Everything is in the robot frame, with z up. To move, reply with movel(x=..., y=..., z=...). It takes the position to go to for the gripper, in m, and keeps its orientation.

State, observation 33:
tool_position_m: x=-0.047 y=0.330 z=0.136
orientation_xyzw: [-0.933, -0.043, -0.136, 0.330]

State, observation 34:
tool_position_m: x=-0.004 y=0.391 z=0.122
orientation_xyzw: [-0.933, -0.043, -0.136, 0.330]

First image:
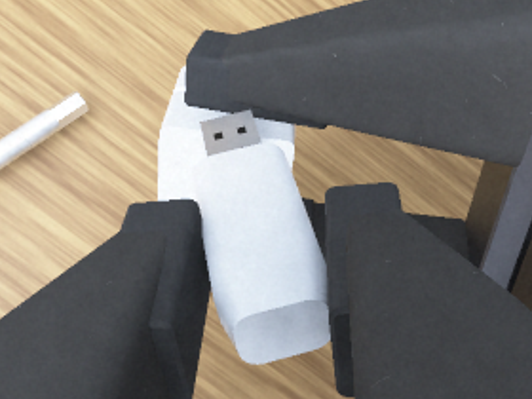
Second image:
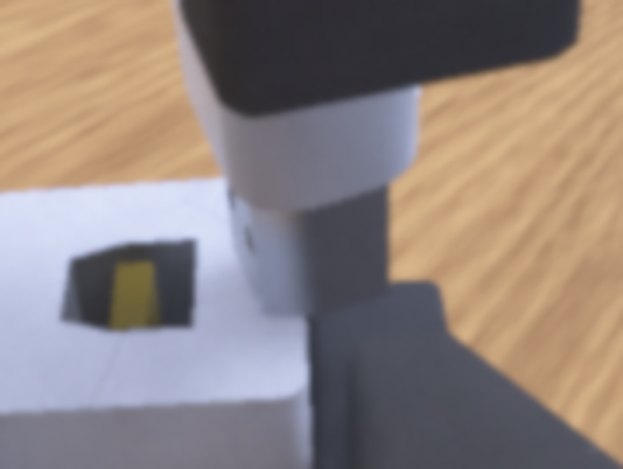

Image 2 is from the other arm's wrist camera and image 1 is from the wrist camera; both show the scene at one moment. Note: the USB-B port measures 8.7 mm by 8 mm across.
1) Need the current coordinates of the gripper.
x=-0.004 y=0.391 z=0.122

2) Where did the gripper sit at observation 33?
x=-0.047 y=0.330 z=0.136
